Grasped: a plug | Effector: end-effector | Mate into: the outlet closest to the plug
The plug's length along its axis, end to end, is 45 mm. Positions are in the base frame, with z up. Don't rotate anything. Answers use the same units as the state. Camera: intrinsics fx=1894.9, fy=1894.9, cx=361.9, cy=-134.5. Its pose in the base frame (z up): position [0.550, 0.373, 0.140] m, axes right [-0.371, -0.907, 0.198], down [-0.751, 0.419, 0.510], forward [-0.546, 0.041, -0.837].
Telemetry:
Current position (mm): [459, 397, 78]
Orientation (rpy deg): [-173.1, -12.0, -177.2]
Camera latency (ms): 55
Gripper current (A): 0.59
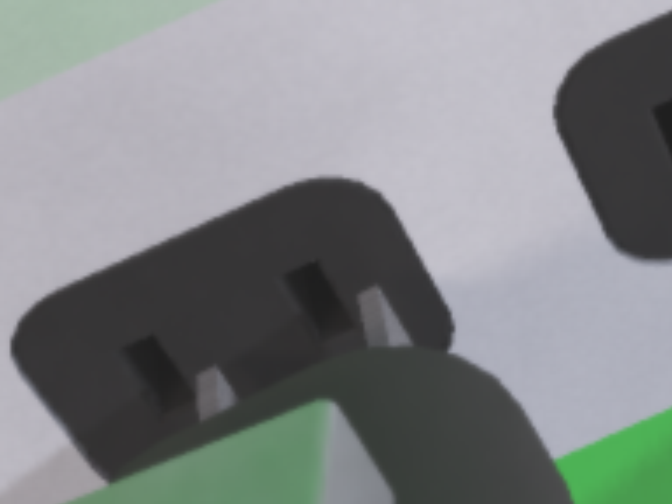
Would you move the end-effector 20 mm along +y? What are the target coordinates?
[459, 417, 78]
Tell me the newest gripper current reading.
0.59 A
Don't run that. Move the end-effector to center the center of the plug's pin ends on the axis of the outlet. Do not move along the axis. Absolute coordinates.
[461, 401, 78]
